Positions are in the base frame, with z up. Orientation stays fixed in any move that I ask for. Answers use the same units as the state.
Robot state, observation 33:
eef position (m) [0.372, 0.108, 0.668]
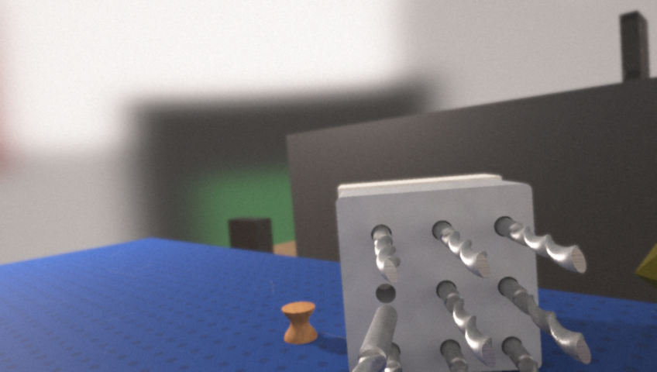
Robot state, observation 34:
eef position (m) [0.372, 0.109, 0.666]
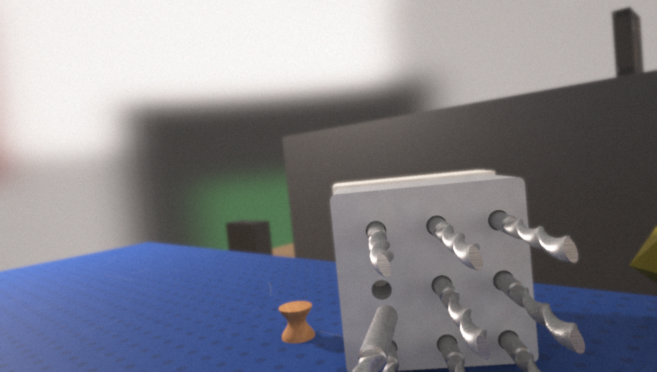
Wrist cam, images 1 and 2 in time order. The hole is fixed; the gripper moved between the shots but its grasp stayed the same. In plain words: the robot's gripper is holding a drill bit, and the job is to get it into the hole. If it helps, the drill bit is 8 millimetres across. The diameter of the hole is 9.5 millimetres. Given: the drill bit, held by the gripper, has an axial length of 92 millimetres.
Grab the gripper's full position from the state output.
[0.372, 0.109, 0.666]

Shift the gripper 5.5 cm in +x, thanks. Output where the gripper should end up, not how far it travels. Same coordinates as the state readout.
[0.427, 0.109, 0.666]
